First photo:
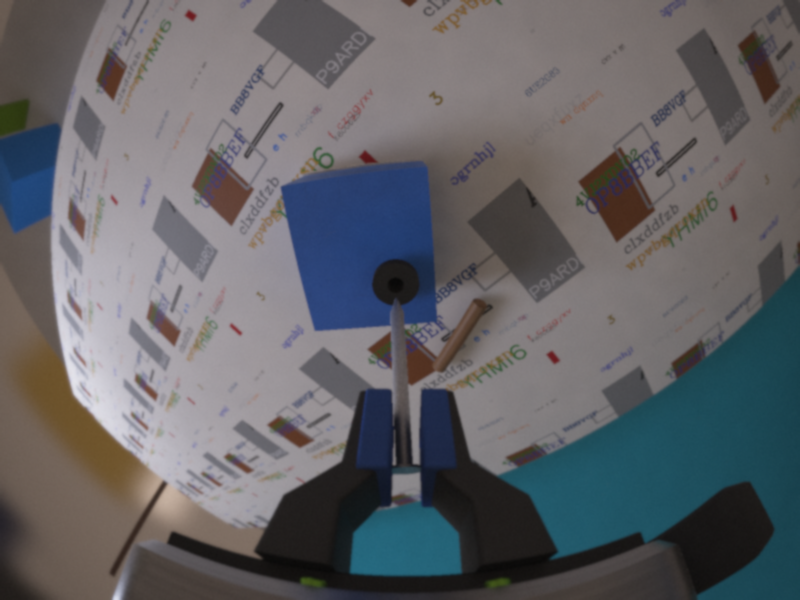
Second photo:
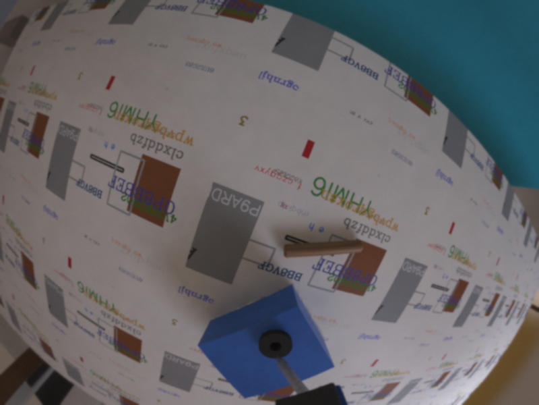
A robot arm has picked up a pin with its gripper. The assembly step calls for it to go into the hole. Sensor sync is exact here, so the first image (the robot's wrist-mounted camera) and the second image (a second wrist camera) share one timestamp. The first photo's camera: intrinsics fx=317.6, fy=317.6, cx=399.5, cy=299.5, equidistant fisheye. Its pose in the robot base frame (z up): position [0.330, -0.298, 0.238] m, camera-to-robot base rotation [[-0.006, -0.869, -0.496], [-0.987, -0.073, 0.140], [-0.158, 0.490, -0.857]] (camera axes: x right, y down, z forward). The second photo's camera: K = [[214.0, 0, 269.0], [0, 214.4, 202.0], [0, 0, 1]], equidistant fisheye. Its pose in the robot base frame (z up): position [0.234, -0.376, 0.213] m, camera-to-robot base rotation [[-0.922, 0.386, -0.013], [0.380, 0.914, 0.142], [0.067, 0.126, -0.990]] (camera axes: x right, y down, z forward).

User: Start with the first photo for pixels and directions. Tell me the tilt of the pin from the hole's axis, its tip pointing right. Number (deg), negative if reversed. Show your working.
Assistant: Tip at (396, 298)
50 mm back along its center line: (401, 407)
If it were straight, that would be at (393, 378)
The difference has a component of 9.7 px right
At about 3.16 px/mm, that's 9.7 / 3.16 = 3.1 mm
Its tail end leans asin(3.1 / 50) = 4° that way, so its tip points left
Final answer: -4
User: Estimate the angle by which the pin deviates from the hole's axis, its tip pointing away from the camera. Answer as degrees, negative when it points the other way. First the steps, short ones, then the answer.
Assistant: If it were straight, the pin would be seen about 29° from end-on
It's seen about 47° from end-on
Its tail end leans 47 - 29 = 18° away from the camera, so its tip points towards the camera
Final answer: -18
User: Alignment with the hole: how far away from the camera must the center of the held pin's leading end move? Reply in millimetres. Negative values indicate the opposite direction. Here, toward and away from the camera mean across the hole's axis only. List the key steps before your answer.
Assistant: The first photo: tip at (396, 298), hole at (395, 285)
The second photo: tip at (276, 356), hole at (275, 346)
Let g be the gap along the axis, d the offset away from the first photo's camera, and s the offset to the right in the first photo
s ≈ 0.5 mm
In the first photo it looks 5.5 mm out along the axis: 0.44 g + 0.9 d = 5.5
In the second photo it looks 6.0 mm out along the axis: 0.62 g - 0.24 d - 0.75 s = 6.0
Solving: g = 10.6 mm, d = 0.9 mm
Final answer: -0.9
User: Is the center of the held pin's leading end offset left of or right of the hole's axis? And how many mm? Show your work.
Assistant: Tip at (396, 298), hole at (395, 285)
Gap along the axis ≈ 10.7 mm
Pushed straight in, it lands at (396, 287)
Its miss has a component of 1.1 px right
Scale that way ≈ 2.18 px/mm
Offset = 1.1 / 2.18 = 0.5 mm
Final answer: 0.5 mm right
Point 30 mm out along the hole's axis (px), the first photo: (394, 320)
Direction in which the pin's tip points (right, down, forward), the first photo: [-0.04, -0.74, 0.67]
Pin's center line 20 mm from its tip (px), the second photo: (288, 373)
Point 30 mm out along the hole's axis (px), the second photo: (276, 378)
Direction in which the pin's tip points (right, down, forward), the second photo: [-0.27, 0.17, 0.95]
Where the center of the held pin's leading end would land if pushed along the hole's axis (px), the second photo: (276, 345)
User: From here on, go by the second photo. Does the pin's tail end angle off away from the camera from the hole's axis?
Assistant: No
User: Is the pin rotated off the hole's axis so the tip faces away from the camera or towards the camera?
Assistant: Away
